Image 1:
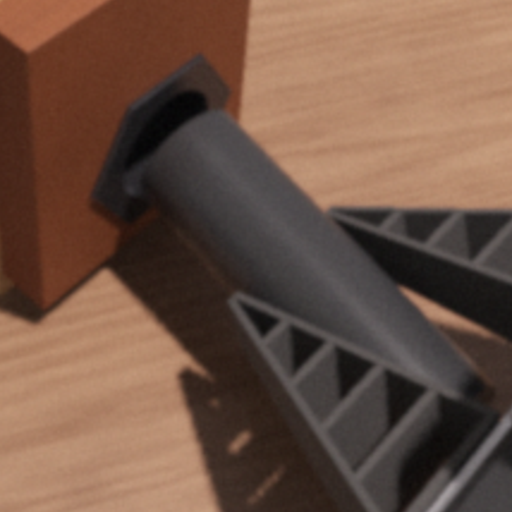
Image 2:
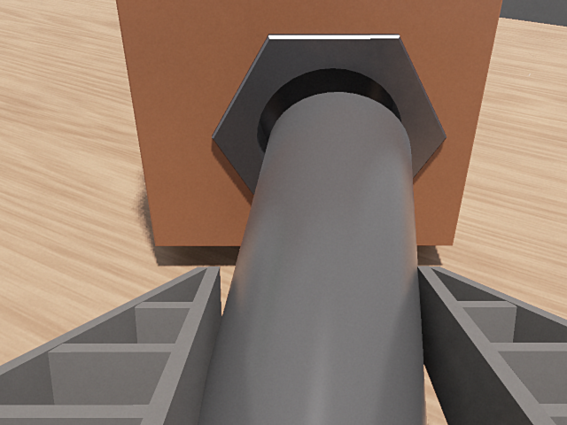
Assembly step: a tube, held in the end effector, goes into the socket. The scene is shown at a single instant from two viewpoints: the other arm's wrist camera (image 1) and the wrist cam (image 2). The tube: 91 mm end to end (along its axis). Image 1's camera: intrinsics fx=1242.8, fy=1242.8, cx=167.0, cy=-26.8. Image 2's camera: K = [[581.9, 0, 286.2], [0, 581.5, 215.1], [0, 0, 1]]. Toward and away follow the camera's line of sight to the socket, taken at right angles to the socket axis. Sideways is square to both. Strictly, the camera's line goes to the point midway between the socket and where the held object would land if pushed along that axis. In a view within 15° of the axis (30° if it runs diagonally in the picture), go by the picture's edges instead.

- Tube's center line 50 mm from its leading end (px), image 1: [320, 298]
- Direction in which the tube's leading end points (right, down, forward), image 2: [0.13, -0.66, 0.74]
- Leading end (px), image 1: [186, 154]
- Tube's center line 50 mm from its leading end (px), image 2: [318, 351]
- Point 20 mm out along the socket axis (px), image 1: [225, 185]
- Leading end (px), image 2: [338, 155]
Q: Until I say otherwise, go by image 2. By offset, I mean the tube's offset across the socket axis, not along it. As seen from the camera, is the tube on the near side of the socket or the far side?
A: far
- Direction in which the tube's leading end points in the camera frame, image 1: [-0.62, -0.61, 0.49]
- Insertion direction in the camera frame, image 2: [0.00, -0.57, 0.82]
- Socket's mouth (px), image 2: [329, 138]
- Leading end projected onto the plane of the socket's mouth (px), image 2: [336, 143]
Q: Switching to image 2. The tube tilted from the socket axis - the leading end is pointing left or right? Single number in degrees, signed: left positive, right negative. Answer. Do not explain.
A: -8
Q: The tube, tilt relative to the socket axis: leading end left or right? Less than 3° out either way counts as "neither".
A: Right
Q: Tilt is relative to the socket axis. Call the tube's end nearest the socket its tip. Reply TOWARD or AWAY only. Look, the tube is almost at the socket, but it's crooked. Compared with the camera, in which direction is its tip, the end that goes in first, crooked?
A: TOWARD
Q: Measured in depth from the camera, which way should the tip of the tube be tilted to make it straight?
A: Away from the camera
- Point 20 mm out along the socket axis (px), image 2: [336, 186]
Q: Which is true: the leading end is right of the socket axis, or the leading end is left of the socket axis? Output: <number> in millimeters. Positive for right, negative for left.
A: 1
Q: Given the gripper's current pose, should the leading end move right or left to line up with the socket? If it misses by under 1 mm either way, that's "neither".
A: Left
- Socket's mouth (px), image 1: [166, 142]
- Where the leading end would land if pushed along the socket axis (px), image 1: [170, 142]
